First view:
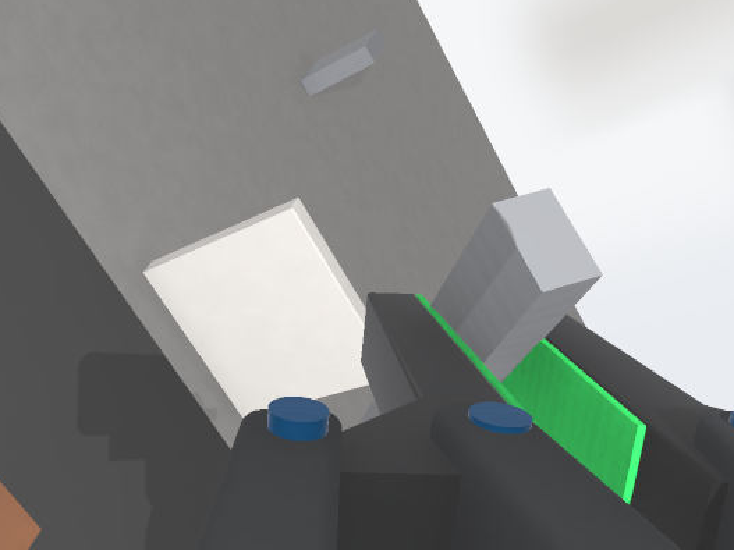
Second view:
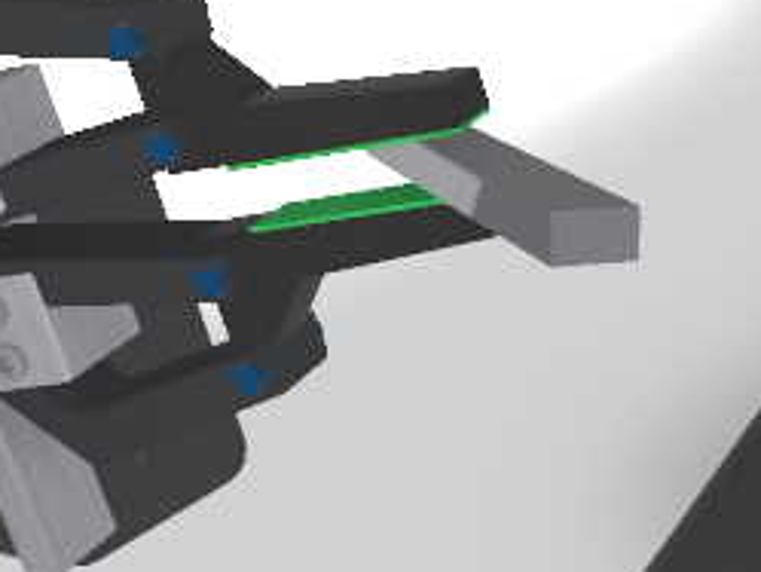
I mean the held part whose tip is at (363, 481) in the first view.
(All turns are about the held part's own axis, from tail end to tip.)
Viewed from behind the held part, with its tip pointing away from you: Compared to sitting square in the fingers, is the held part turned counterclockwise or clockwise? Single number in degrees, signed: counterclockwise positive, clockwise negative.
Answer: 19
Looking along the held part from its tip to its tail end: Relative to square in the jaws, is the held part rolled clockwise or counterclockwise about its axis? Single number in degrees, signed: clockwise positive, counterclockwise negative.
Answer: 19
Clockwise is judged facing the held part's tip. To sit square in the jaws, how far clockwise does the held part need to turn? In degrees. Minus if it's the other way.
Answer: -19
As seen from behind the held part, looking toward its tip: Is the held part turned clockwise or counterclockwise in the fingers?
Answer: counterclockwise
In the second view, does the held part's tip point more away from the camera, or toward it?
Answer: toward
